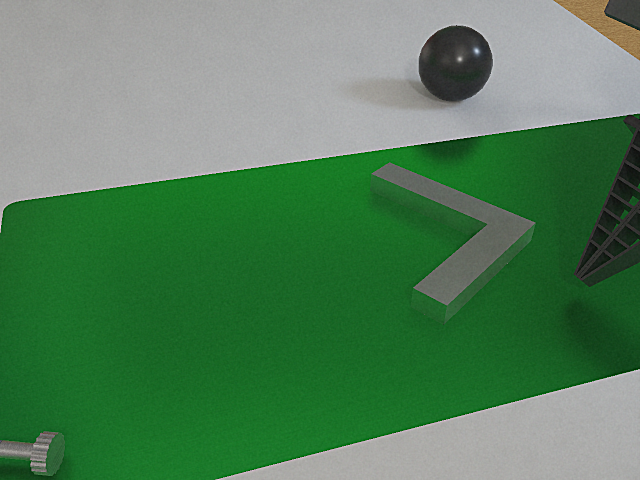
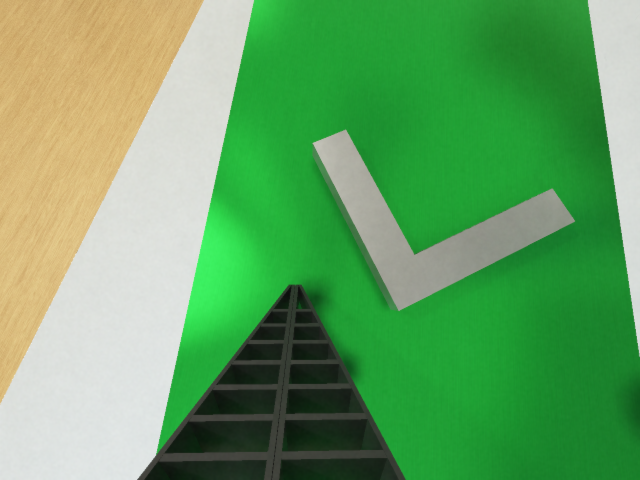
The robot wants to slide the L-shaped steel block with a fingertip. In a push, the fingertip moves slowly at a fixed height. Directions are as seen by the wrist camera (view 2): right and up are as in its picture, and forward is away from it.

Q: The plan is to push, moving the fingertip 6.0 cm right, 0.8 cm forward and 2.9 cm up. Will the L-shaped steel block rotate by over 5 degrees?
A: No

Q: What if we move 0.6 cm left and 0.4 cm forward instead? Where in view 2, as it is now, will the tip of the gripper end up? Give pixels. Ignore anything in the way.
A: [286, 291]

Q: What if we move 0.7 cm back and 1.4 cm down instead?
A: [294, 320]
